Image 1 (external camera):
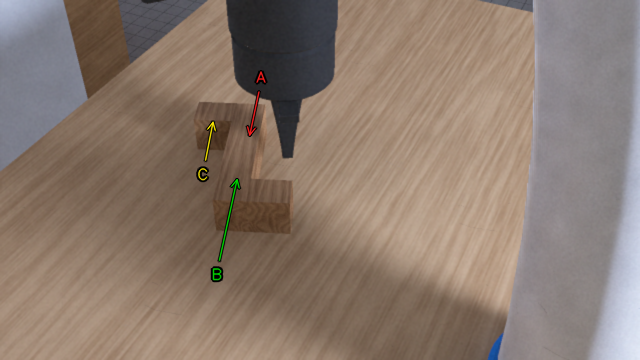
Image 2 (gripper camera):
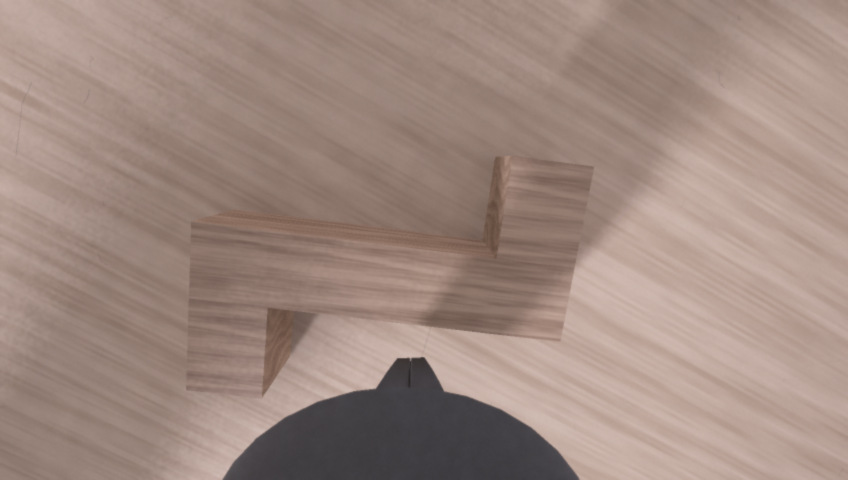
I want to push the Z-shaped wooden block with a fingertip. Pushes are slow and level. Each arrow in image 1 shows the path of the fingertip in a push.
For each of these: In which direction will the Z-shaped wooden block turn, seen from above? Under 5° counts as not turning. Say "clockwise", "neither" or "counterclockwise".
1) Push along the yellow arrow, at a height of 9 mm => clockwise
